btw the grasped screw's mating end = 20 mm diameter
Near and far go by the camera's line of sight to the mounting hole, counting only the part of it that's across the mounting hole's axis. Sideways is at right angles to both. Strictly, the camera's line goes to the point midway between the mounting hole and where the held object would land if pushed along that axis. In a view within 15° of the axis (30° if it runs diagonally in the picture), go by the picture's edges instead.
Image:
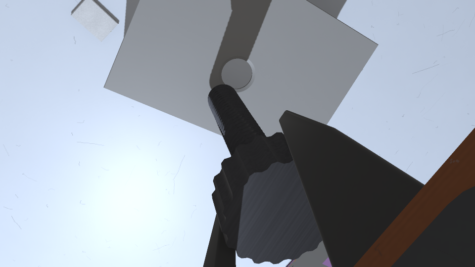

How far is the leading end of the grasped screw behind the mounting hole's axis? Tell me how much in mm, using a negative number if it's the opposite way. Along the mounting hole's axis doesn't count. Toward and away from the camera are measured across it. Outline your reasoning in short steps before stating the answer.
Tip at (222, 98), mounting hole at (237, 74)
Gap along the axis ≈ 9.4 mm
Pushed straight in, it lands at (220, 93)
Its miss has a component of 8.0 px away from the viewer
Scale that way ≈ 1.42 px/mm
Offset = 8.0 / 1.42 = 5.6 mm
So: 5.6

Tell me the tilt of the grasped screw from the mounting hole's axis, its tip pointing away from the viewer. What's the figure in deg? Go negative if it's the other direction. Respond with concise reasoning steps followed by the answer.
If it were straight, the grasped screw would be seen about 21° from end-on
It's seen about 24° from end-on
Its rear end leans 24 - 21 = 3° away from the viewer, so its tip points toward the viewer
So: -3

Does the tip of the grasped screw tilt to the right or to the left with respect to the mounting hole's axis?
left
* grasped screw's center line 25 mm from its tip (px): (230, 113)
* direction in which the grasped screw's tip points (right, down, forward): [-0.24, -0.45, 0.86]
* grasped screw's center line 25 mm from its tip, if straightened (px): (228, 112)
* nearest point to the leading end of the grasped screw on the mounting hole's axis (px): (240, 78)
